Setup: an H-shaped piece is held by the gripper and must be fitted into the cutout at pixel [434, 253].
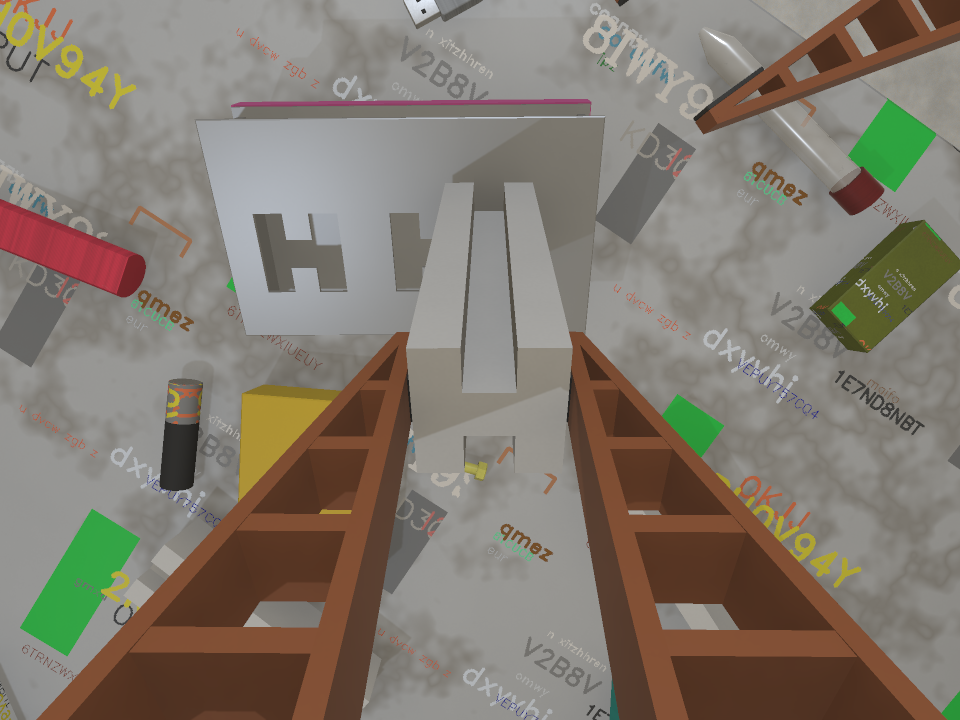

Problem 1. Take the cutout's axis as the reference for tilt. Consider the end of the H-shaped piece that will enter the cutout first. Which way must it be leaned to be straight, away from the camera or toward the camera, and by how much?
Away from the camera, 1.5°
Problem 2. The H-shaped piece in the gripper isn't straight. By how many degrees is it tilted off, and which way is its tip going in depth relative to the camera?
1.5°, tip toward the camera
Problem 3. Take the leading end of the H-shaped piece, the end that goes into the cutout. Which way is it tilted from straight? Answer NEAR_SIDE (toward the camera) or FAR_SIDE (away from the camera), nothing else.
NEAR_SIDE
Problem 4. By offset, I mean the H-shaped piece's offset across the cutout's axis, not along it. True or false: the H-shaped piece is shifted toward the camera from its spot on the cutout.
True
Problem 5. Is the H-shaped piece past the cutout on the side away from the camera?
No
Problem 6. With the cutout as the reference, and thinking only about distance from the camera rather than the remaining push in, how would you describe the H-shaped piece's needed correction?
Further from the camera
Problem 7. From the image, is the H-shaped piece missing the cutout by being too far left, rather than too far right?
No
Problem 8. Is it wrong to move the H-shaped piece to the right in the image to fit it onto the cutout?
Yes
